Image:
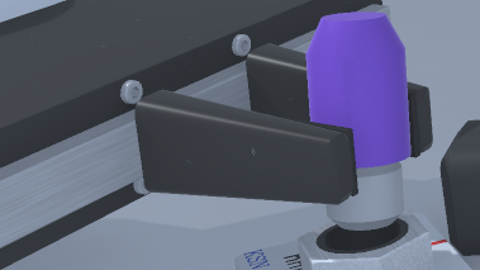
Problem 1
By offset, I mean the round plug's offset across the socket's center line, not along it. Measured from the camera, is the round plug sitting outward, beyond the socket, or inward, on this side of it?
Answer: Outward
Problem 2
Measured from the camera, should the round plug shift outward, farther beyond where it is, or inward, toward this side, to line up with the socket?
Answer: Inward
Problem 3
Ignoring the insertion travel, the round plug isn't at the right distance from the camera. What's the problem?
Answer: It's too far from the camera.
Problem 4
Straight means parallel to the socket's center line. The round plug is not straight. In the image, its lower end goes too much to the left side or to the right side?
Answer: left
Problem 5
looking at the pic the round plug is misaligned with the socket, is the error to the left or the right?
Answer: to the right
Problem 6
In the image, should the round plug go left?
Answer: Yes
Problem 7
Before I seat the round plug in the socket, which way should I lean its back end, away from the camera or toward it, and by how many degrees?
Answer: Toward the camera, by 6 degrees.
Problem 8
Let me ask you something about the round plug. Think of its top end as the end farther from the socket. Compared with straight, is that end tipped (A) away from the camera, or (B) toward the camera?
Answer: A
